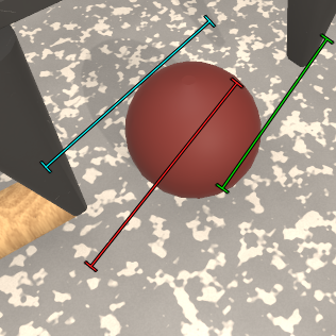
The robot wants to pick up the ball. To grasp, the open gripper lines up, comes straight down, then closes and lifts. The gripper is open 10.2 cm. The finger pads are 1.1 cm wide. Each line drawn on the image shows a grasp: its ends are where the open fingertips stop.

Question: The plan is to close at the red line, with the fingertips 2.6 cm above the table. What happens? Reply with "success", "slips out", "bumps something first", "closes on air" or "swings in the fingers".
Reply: success
